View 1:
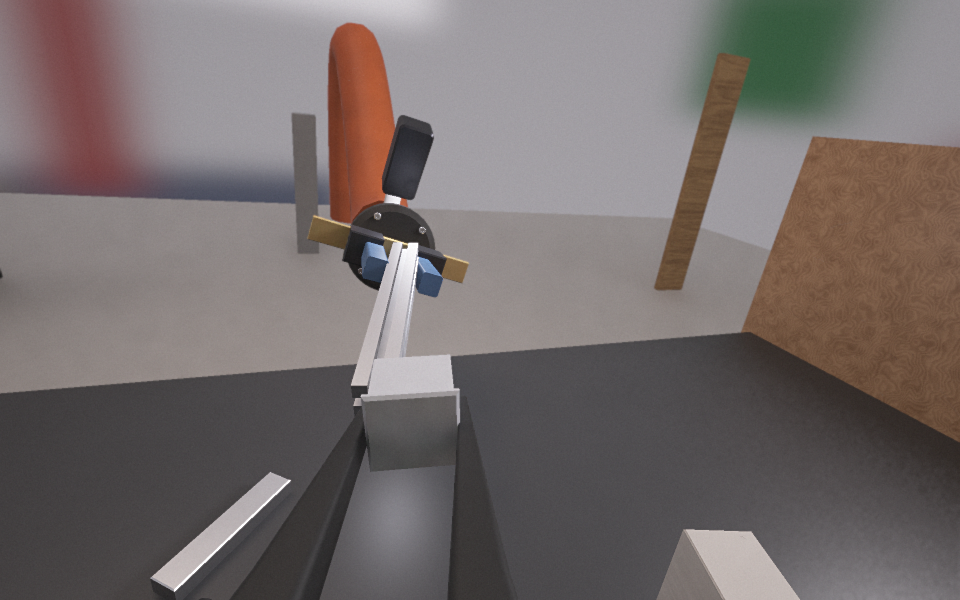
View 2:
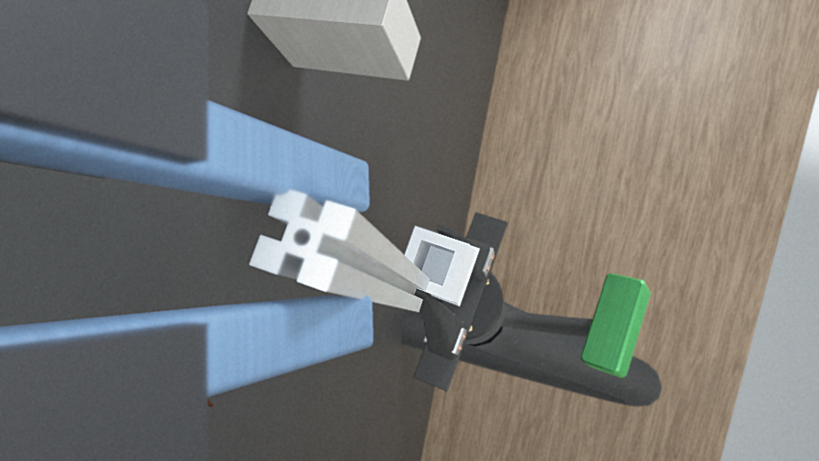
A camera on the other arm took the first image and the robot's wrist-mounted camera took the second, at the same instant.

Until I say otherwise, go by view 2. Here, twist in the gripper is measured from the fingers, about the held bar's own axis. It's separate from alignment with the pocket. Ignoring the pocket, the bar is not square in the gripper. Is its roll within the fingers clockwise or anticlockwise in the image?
Clockwise

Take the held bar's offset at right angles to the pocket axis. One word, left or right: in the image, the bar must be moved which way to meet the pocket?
right

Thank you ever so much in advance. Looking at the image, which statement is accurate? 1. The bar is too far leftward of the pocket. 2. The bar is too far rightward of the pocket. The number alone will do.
1

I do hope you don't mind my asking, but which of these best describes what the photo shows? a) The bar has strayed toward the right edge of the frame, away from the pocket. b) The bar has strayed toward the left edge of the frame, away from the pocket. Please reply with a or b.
b

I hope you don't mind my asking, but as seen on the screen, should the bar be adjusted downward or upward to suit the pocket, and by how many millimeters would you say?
Upward, 11.7 mm

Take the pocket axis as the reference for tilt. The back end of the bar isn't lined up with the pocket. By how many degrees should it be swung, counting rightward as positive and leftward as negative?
-6°

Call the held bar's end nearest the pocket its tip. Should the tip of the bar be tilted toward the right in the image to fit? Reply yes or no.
yes

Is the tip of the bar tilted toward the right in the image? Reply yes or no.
no
